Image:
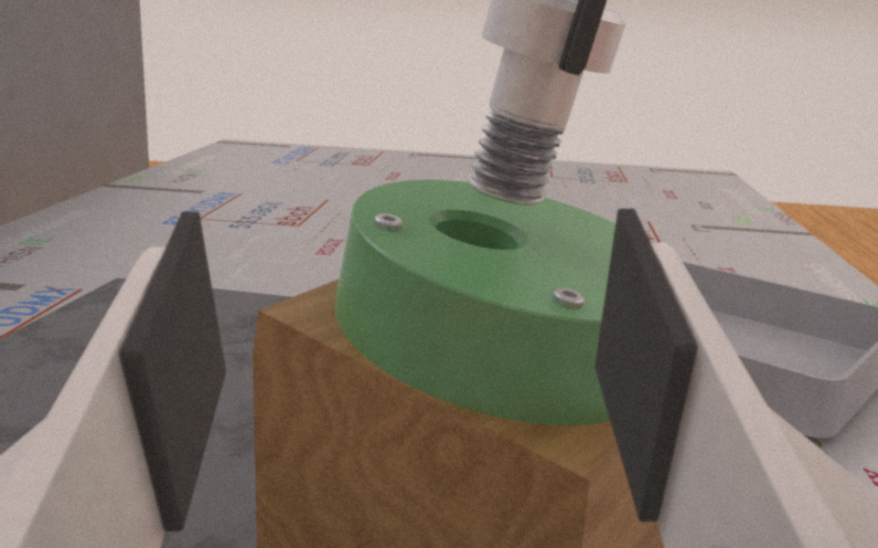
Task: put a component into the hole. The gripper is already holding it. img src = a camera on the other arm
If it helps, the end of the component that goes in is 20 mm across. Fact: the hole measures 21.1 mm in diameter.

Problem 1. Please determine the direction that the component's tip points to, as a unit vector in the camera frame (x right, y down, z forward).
[-0.25, 0.90, 0.36]

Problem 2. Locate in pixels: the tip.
(504,191)

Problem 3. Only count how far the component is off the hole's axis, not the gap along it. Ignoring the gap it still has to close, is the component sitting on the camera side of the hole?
No

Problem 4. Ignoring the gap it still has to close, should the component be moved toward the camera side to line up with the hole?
Yes

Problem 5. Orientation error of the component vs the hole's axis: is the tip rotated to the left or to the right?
left

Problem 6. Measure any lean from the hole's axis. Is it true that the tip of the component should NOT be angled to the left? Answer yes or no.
yes

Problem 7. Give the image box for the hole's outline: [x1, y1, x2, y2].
[437, 212, 520, 246]

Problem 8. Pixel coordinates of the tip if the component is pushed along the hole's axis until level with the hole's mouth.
(496,225)

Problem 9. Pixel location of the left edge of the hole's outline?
(437,218)

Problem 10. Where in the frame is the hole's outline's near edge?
(474,242)

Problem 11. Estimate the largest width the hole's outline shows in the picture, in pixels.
86

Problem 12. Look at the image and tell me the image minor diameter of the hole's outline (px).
28

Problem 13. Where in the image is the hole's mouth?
(478,228)

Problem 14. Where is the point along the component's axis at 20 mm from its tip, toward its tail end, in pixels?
(527,113)
